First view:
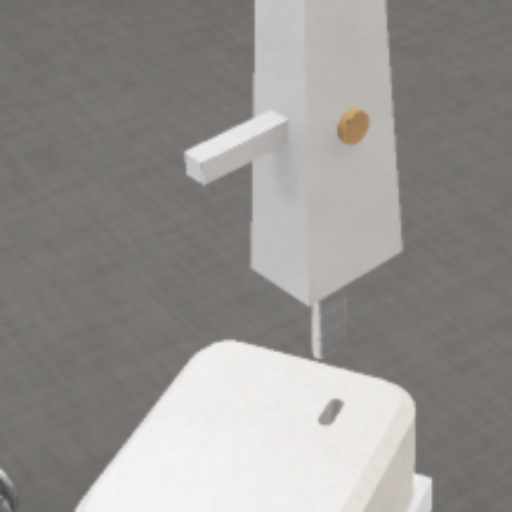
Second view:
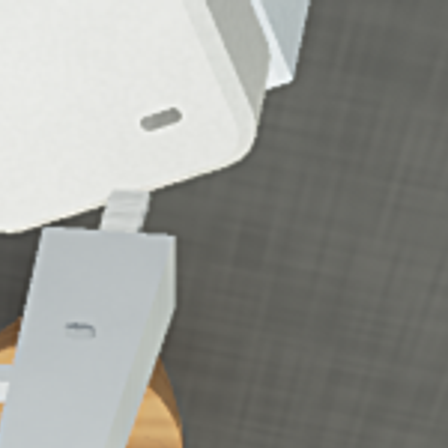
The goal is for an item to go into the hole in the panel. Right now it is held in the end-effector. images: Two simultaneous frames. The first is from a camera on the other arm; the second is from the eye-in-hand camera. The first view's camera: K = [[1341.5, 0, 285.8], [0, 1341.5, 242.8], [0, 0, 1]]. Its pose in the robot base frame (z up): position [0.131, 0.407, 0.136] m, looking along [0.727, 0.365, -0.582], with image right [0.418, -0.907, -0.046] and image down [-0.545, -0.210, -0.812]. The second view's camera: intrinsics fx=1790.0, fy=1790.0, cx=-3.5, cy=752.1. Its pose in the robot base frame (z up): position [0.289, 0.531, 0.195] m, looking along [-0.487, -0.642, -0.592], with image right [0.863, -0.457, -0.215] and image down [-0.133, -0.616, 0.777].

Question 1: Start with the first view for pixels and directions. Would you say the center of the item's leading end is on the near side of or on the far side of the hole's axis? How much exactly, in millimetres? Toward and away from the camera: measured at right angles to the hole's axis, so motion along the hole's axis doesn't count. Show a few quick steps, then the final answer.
The first view: tip at [329, 348], hole at [330, 412]
The second view: tip at [130, 195], hole at [161, 119]
Let g be the gap along the axis, d the offset away from the first view's camera, and s the offset to the right in the first view
s ≈ 0.1 mm
In the first view it looks 6.2 mm out along the axis: 0.73 g + 0.68 d = 6.2
In the second view it looks 7.2 mm out along the axis: 0.55 g - 0.74 d + 0.39 s = 7.2
Solving: g = 10.3 mm, d = -2.0 mm
So: near side, 2.0 mm

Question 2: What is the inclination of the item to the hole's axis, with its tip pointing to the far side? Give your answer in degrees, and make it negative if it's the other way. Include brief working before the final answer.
If it were straight, the item would be seen about 50° from end-on
It's seen about 49° from end-on
Its rear end leans 50 - 49 = 1° to the near side, so its tip points to the far side
So: 1

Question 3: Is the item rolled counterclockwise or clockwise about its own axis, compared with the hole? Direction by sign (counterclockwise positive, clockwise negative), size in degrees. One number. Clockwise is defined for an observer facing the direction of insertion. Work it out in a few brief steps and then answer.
Across its tip, its midline runs from [315, 357] to [343, 339]
Matched to the hole, that would run from [321, 360] to [337, 336]
So it's rolled about 24° clockwise
So: -24
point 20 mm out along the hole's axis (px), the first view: [325, 257]
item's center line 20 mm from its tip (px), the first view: [325, 179]
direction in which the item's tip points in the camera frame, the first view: [0.04, 0.81, 0.59]
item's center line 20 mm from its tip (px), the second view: [91, 331]
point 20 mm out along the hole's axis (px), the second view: [125, 244]
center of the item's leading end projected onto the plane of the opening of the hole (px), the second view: [148, 133]
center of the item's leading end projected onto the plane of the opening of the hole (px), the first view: [332, 425]
